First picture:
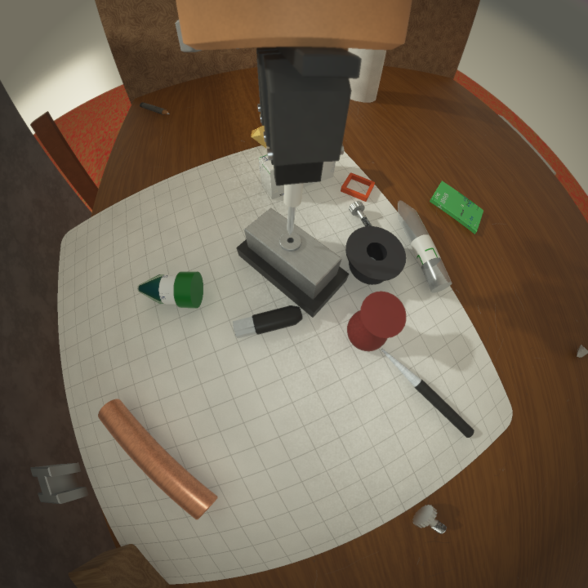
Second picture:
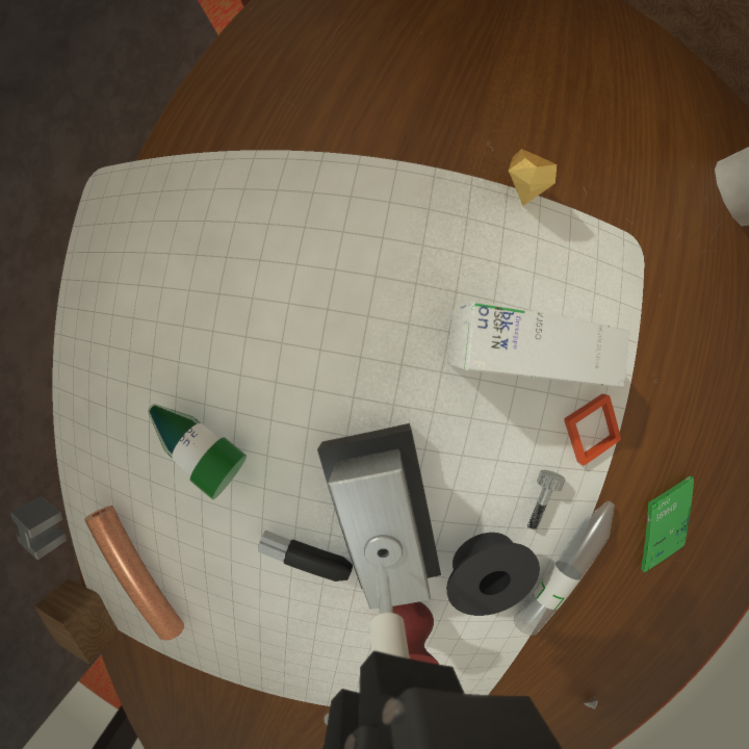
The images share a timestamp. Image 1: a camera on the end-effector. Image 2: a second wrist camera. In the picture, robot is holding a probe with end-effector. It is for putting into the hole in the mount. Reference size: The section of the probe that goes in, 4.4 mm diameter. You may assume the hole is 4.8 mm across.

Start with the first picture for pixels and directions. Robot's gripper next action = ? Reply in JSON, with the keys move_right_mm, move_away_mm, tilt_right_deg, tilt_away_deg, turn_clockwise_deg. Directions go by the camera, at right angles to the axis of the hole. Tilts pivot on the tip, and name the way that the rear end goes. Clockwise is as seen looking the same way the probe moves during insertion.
{"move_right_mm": 0.5, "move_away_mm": 0.5, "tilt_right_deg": -3, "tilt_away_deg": -2, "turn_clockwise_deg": 0}
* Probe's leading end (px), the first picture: (289, 234)
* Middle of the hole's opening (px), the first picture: (290, 240)
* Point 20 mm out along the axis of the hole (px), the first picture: (290, 222)
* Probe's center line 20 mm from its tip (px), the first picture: (291, 214)
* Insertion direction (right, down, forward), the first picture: [-0.01, 0.39, 0.92]
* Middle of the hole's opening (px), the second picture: (383, 553)
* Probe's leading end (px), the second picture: (381, 564)
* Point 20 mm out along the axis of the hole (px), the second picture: (382, 585)
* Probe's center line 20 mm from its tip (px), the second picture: (384, 598)
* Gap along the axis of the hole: 7.1 mm
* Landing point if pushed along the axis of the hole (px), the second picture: (381, 553)
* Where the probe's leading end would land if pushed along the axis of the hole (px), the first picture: (289, 240)
